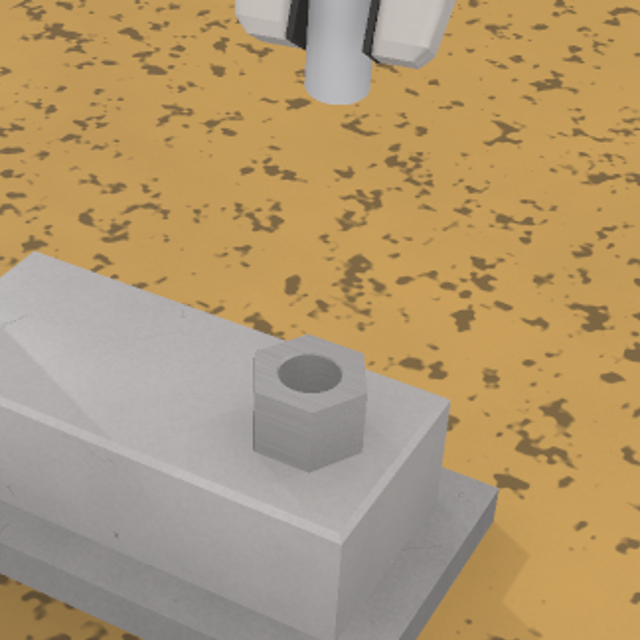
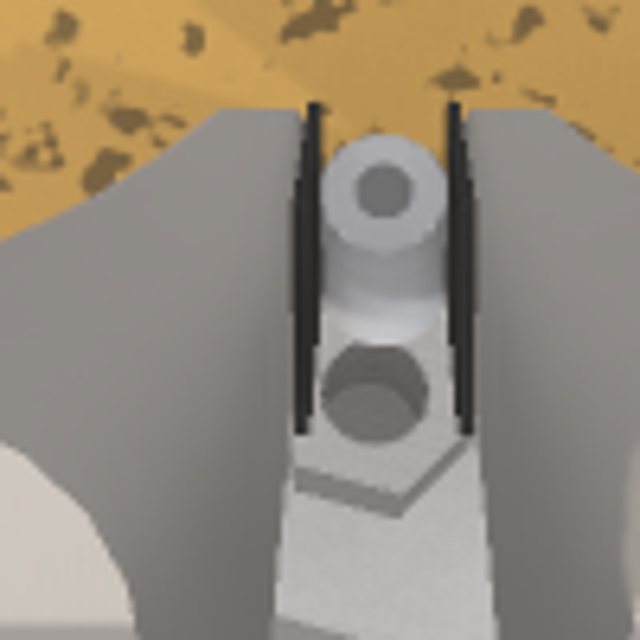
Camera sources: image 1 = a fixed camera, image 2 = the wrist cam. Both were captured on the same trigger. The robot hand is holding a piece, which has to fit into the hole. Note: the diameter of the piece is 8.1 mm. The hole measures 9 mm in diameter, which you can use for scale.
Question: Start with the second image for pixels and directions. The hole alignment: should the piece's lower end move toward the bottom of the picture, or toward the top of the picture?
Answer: up
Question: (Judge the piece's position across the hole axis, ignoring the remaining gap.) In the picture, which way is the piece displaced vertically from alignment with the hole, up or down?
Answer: Down
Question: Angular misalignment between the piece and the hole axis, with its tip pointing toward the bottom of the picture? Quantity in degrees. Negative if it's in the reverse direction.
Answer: 8
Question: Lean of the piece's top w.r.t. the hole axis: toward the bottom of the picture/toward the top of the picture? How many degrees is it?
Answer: 8° up
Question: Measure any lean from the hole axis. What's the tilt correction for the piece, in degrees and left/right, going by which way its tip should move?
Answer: 2° left
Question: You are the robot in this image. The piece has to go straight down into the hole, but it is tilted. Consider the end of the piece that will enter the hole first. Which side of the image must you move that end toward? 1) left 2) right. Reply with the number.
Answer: 1
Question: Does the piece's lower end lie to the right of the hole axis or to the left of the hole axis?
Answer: left
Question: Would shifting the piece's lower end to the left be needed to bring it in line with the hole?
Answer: no
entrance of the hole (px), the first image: (310, 372)
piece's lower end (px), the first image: (337, 85)
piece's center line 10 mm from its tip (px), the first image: (342, 13)
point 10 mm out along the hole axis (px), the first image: (312, 315)
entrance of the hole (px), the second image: (374, 390)
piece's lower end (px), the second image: (384, 290)
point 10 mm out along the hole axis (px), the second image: (379, 362)
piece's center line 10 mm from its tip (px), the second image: (384, 229)
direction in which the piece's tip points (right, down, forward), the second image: [0.00, 0.43, 0.90]
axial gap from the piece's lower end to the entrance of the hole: 42.9 mm
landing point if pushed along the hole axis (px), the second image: (363, 426)
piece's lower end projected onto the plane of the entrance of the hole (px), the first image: (321, 360)
